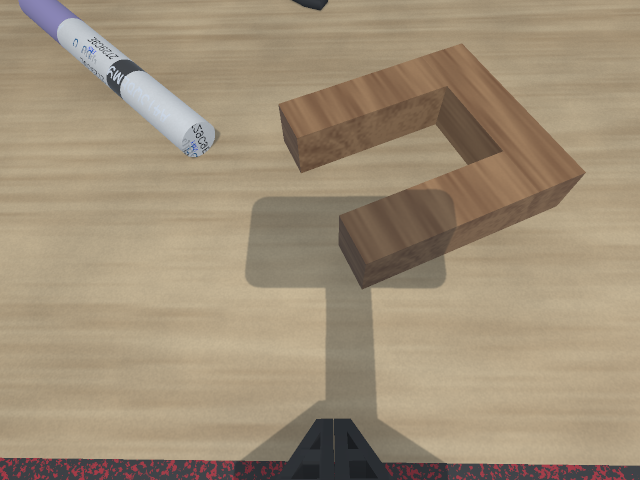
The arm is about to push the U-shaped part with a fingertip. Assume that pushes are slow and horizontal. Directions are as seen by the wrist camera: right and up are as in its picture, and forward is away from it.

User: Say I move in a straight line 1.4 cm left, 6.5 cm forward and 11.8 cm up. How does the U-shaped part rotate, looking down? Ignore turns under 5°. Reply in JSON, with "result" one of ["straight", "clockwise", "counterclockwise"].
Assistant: {"result": "clockwise"}

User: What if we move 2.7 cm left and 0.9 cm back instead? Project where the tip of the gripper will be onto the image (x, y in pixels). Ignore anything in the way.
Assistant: (229, 458)

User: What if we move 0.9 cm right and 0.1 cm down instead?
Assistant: (365, 445)

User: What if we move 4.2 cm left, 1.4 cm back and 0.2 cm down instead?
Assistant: (159, 477)

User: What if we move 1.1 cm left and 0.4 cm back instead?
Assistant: (291, 449)
